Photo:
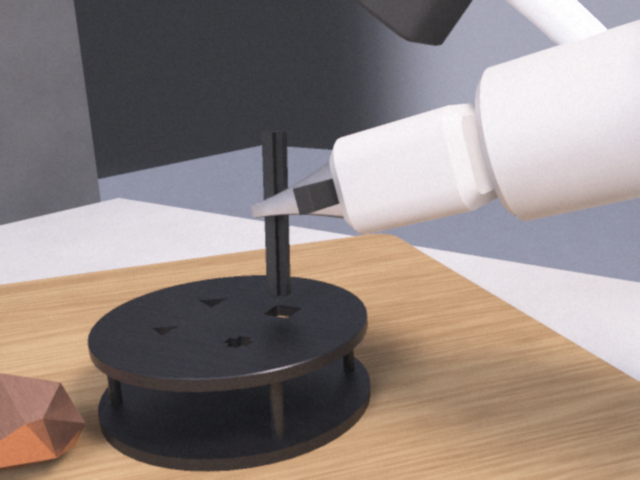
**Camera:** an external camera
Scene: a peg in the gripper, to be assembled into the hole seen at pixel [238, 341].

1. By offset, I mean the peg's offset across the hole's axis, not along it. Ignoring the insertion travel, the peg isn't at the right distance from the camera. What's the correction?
Bring it closer to the camera.
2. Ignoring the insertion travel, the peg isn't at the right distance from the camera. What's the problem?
It's too far from the camera.
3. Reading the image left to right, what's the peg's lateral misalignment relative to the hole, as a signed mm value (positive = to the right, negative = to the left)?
+18 mm
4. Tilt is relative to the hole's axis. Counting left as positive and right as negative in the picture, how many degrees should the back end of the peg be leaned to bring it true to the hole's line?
3°
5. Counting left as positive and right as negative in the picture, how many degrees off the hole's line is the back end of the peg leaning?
-3°
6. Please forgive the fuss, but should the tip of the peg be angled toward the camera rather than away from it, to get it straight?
No
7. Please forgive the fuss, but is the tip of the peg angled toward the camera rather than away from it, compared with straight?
Yes
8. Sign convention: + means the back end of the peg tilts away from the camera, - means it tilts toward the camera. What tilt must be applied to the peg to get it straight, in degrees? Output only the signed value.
-3
